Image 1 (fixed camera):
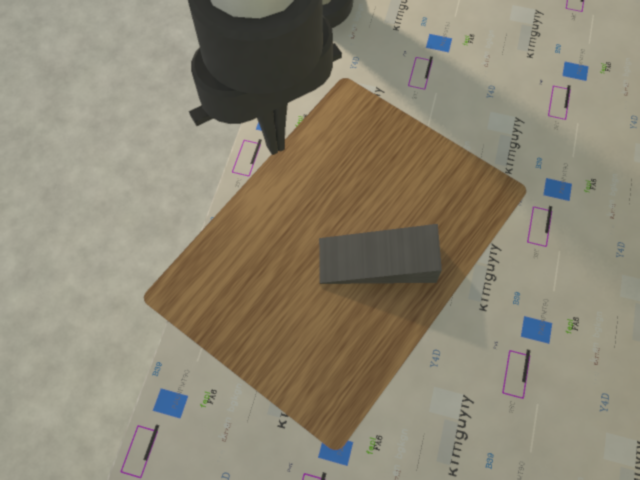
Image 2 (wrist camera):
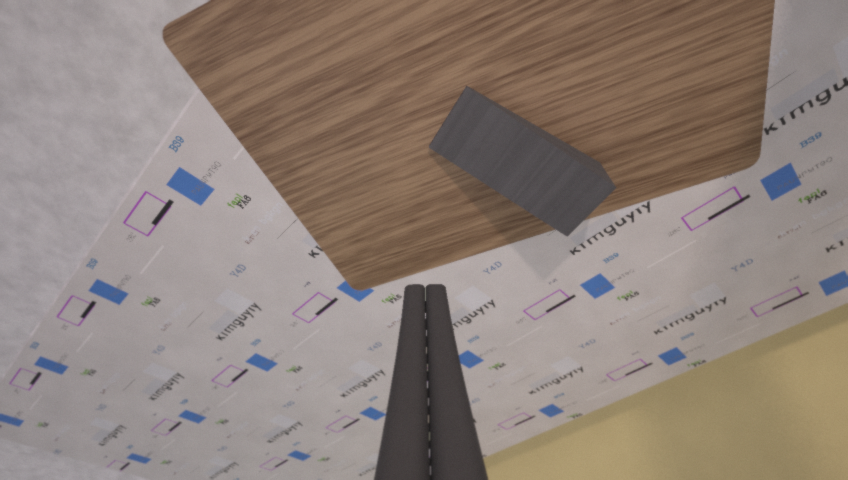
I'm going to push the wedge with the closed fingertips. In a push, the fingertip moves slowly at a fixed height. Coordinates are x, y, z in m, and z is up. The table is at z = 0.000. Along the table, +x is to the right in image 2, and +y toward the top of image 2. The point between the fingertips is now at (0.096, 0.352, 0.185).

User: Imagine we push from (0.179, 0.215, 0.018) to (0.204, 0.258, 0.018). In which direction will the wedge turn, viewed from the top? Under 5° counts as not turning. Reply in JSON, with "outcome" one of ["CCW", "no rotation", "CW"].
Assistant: {"outcome": "CCW"}
